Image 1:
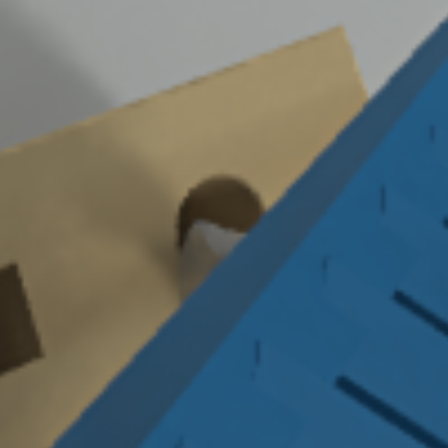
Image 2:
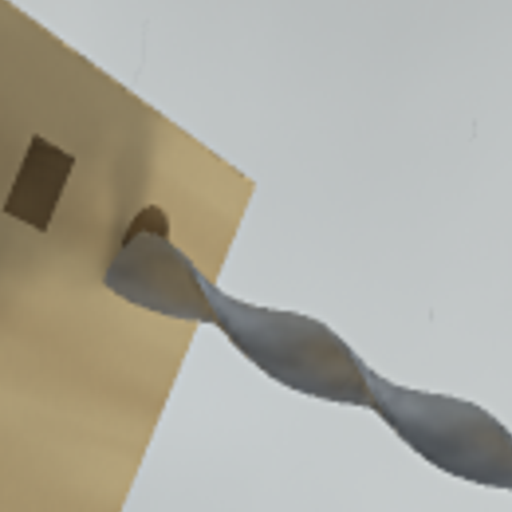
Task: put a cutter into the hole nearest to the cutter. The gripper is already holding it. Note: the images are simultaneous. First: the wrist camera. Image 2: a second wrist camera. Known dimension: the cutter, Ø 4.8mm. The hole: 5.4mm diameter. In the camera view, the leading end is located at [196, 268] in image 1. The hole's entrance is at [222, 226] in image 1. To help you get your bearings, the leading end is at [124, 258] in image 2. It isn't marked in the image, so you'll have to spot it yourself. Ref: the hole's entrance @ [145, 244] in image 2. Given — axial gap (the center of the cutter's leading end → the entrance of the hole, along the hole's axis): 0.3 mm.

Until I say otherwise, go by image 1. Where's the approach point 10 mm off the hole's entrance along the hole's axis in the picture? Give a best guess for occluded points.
[299, 185]

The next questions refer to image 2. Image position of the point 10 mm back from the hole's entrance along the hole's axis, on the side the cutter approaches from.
[273, 294]

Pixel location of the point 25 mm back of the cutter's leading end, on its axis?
[448, 431]

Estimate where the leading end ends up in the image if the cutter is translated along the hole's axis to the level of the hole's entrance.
[120, 256]

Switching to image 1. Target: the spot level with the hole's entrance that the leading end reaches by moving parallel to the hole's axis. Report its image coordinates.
[194, 270]

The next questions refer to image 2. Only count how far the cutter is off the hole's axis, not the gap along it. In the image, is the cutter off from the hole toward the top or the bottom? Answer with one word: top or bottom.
bottom

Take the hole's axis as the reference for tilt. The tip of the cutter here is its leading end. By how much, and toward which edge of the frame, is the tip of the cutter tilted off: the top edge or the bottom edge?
6.3° toward the top edge

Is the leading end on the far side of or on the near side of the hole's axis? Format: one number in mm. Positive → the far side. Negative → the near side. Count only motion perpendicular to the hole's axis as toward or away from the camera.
-2.5

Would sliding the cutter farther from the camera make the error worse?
No

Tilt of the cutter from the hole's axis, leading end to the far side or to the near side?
near side

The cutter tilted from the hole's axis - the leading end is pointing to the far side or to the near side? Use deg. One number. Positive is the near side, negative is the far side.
4.2

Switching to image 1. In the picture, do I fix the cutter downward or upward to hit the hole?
Fix it upward in the picture.
